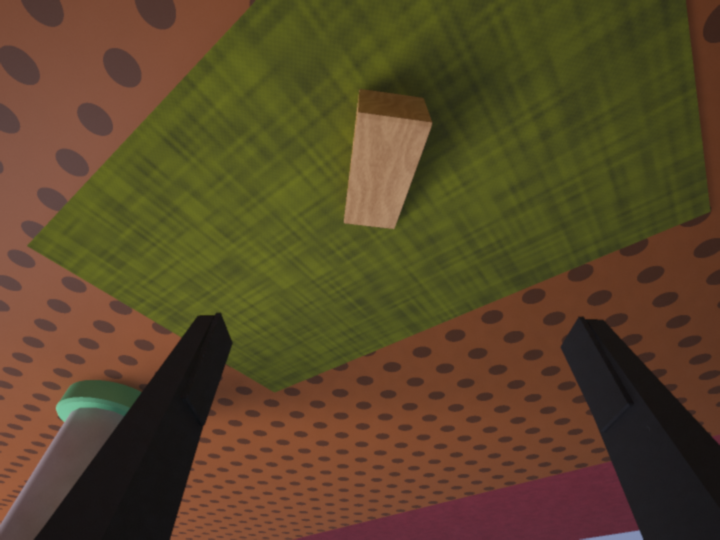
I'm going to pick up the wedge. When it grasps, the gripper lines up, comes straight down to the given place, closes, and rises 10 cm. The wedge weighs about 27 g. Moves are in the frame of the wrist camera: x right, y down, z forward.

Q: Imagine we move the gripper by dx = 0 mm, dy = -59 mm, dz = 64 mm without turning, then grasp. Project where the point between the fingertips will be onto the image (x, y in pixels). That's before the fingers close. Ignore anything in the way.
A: (384, 189)

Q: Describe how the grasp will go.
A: The fingers miss it, and close on air.
